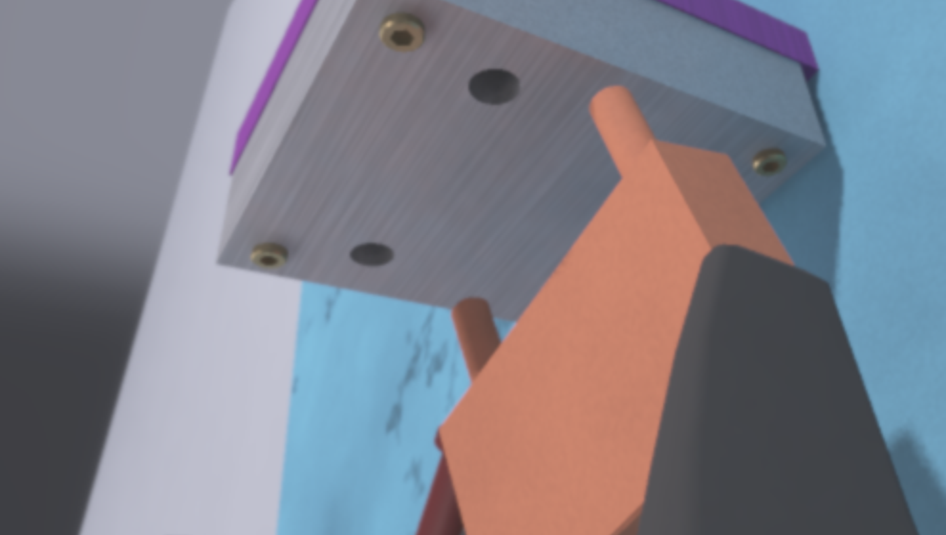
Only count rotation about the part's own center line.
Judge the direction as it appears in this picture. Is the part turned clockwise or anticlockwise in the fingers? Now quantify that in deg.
8° clockwise

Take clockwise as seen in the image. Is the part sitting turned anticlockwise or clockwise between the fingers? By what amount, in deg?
8° clockwise

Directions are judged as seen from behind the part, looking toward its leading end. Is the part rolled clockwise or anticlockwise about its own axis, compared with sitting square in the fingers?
clockwise

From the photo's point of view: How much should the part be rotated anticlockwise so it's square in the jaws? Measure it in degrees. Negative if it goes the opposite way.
8
